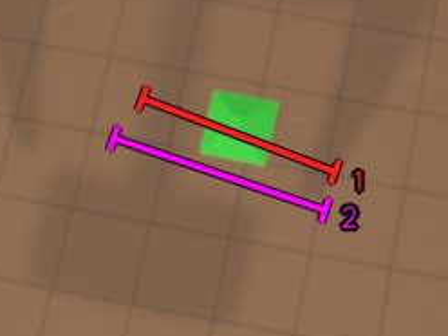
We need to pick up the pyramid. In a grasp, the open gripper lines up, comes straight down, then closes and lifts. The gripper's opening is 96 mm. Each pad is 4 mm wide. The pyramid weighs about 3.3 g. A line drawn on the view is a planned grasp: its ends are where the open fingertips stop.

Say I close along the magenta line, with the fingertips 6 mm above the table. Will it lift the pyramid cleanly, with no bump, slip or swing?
No
